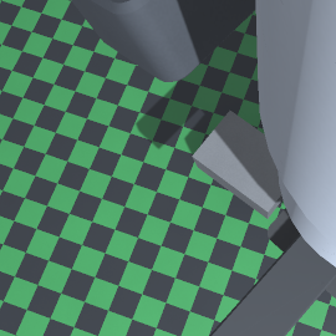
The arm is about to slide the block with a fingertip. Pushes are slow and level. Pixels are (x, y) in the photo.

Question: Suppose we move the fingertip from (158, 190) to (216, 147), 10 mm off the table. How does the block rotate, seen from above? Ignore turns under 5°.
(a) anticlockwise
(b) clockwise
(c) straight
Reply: b
